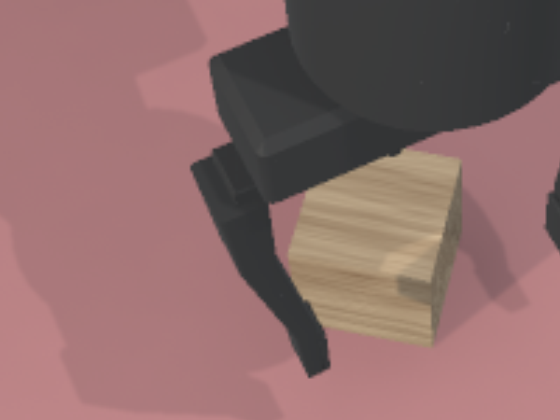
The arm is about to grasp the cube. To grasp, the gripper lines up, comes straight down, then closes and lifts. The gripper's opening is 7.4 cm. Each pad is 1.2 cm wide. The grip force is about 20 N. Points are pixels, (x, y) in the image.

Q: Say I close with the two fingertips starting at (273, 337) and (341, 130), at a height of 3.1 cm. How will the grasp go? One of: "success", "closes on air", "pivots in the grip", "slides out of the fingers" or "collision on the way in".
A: success
